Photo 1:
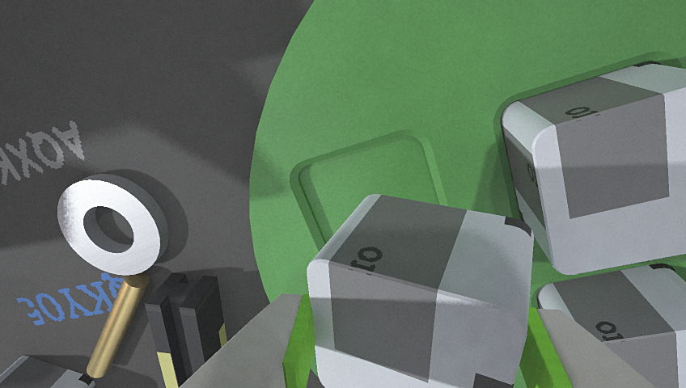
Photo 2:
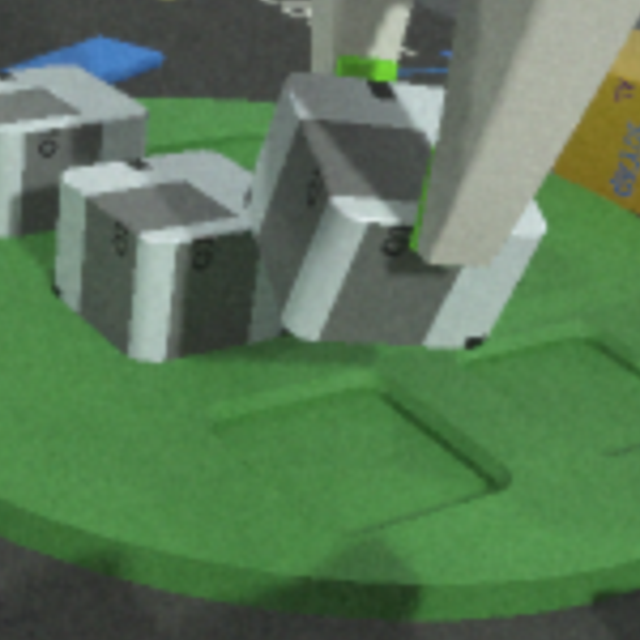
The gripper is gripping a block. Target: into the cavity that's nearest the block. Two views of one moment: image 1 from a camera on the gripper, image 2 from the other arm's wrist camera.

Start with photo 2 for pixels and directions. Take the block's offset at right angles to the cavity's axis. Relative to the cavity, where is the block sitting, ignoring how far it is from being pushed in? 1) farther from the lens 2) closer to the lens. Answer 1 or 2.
1
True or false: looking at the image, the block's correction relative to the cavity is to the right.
True
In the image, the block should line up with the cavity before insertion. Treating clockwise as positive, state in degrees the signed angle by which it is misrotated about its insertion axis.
+19°
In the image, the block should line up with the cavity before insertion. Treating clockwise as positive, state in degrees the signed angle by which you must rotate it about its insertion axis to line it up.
-19°
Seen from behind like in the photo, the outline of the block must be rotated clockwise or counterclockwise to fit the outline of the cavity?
counterclockwise
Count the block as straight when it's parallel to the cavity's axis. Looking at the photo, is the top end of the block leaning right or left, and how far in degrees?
Right, 11°
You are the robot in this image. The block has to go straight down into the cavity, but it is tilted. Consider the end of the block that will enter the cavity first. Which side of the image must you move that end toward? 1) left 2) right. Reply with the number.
2
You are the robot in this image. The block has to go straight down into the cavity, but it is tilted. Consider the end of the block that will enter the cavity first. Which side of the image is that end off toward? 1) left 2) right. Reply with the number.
1
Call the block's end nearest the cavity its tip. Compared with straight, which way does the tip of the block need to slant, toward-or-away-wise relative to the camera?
Toward the camera
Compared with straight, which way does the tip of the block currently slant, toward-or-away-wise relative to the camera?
Away from the camera
